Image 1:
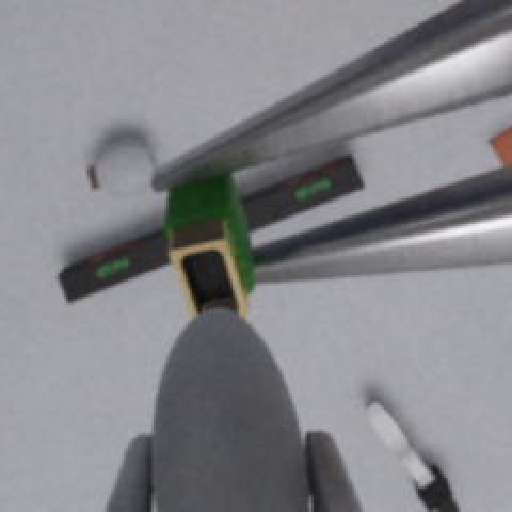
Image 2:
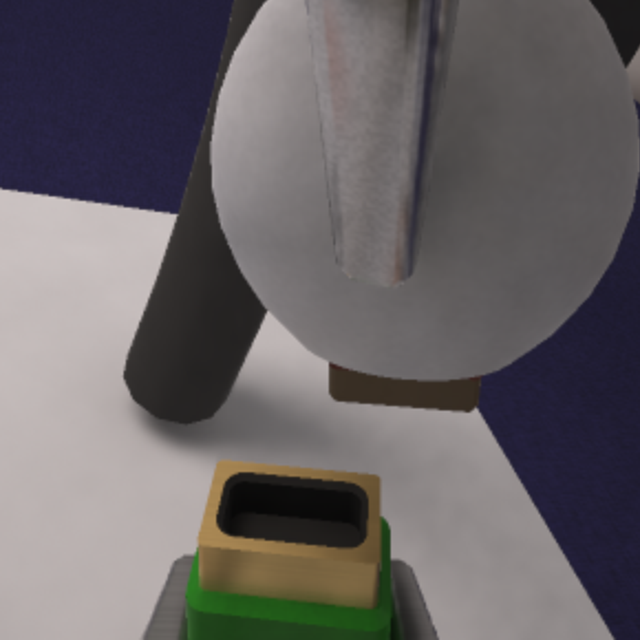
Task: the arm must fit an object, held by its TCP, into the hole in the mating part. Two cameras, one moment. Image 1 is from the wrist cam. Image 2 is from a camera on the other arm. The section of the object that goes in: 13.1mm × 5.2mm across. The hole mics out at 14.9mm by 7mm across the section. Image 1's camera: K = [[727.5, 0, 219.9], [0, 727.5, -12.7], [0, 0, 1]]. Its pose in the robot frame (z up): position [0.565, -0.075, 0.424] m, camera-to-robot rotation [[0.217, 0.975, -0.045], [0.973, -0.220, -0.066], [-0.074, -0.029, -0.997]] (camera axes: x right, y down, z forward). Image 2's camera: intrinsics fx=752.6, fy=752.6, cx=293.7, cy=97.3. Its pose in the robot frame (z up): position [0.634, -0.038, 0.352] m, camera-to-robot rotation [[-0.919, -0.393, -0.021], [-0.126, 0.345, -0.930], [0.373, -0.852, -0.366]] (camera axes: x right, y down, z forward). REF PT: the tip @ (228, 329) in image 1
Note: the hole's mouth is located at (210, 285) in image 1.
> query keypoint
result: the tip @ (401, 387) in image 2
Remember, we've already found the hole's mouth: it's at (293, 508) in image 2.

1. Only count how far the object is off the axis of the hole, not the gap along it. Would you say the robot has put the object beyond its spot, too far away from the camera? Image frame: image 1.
No
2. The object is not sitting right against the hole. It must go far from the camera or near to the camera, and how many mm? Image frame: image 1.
Far from the camera, by 11.3 mm.
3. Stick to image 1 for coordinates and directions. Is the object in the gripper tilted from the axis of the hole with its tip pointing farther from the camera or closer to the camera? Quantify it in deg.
0°
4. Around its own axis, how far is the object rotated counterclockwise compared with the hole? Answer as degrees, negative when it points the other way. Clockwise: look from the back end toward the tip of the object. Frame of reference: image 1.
0
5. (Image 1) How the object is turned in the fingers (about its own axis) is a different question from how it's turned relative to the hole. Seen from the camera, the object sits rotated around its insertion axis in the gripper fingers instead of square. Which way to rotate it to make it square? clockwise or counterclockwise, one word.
clockwise
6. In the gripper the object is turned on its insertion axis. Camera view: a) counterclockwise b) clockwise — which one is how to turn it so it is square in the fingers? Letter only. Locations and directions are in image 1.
b
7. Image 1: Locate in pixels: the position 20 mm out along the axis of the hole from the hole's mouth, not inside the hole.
(209, 371)
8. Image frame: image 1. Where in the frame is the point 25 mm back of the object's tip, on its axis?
(232, 485)
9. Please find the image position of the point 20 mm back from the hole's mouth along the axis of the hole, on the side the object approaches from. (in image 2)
(295, 359)
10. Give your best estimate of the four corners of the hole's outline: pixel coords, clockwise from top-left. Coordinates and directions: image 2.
(232, 475), (362, 488), (360, 544), (219, 529)
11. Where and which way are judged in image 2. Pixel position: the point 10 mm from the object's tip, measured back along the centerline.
(408, 293)
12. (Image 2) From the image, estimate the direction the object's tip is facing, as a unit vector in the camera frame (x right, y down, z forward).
[-0.01, 0.94, 0.34]
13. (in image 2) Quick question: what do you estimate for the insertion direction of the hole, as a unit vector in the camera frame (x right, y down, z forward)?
[-0.01, 0.94, 0.35]
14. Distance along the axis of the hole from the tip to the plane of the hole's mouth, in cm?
2.27 cm
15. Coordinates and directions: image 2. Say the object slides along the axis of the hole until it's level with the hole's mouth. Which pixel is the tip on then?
(387, 567)
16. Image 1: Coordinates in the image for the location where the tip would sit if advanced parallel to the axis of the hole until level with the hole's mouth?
(226, 235)
